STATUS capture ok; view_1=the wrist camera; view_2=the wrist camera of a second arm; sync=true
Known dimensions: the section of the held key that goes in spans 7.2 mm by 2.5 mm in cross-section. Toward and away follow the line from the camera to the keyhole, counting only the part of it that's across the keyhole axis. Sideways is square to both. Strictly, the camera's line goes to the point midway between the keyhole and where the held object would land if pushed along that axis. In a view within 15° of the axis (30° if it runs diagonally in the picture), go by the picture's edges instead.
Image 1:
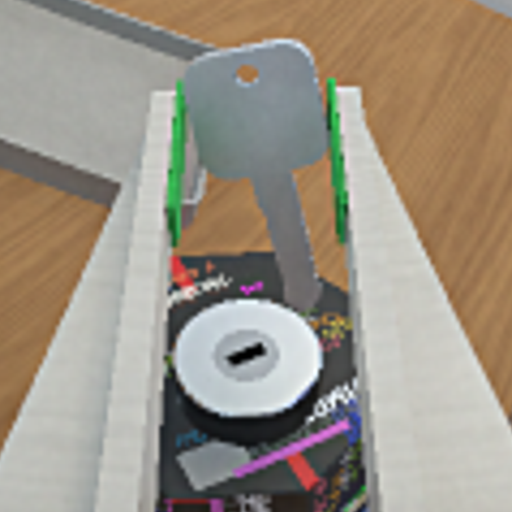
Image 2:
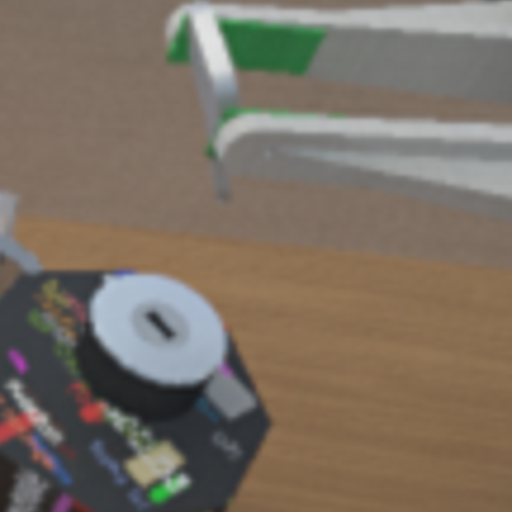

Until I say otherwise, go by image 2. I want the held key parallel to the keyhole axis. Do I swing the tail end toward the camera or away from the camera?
Away
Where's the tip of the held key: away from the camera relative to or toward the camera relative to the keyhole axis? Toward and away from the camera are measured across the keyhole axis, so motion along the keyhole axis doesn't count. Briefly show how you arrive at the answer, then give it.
Image 2: tip at [222, 197], keyhole at [160, 325]
Image 1: tip at [304, 308], keyhole at [246, 355]
Let g be the gap along the axis, d the offset away from image 2's camera, and s the offset to the right in image 2
s ≈ -0.6 mm
In image 2 it looks 28.8 mm out along the axis: 0.72 g + 0.7 d = 28.8
In image 1 it looks 8.0 mm out along the axis: 0.53 g - 0.52 d - 0.67 s = 8.0
Solving: g = 27.2 mm, d = 13.1 mm
Answer: Away
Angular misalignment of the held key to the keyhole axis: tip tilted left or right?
Right
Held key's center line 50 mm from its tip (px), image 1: [242, 51]
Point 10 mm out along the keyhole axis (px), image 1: [244, 329]
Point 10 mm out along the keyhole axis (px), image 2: [176, 293]
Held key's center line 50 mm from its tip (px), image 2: [211, 43]
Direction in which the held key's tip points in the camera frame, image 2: [0.18, 0.47, 0.87]
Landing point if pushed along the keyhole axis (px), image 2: [176, 286]
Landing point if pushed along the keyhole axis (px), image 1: [303, 382]
